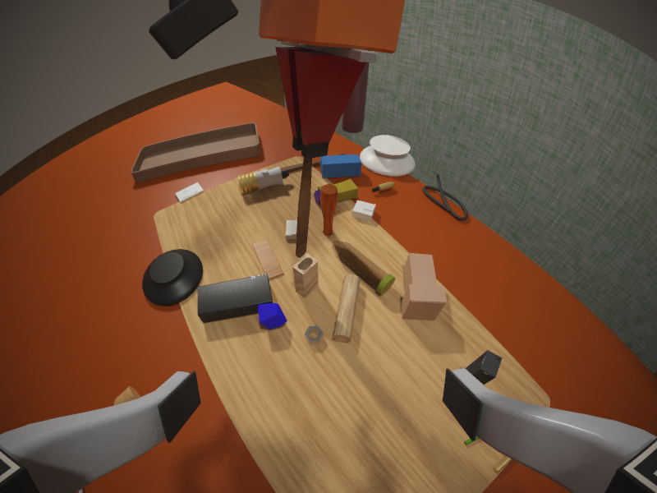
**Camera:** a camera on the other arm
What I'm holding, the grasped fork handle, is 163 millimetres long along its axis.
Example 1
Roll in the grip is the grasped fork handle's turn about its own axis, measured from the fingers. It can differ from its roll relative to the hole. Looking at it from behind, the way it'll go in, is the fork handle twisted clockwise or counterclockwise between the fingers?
counterclockwise
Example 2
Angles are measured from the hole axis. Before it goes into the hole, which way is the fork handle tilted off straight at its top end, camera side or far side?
Far side
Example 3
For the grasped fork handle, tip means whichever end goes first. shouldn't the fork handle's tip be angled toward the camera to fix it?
no
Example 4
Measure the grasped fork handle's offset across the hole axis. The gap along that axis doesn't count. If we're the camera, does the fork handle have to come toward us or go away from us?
toward us
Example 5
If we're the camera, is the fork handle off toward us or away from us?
away from us
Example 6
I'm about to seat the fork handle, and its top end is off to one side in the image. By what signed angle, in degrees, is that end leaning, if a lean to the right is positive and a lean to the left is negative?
6°
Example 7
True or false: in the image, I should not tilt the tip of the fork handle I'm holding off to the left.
True
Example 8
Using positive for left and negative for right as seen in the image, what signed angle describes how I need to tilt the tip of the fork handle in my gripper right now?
-6°
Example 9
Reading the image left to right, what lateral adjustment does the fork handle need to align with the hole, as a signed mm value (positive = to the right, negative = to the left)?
+3.9 mm
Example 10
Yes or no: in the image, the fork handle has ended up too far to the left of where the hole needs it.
Yes
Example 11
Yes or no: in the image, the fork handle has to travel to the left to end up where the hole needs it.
No
